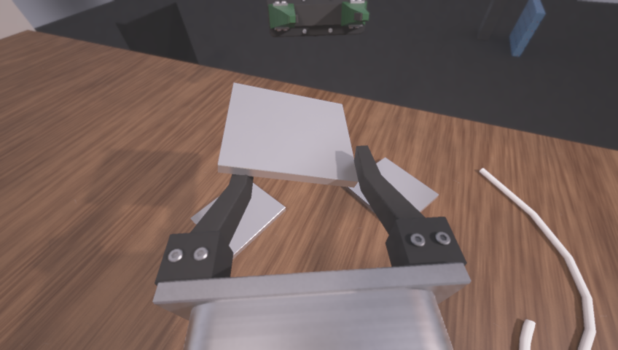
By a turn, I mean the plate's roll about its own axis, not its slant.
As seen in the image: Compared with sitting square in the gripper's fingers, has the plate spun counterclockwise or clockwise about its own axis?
Clockwise
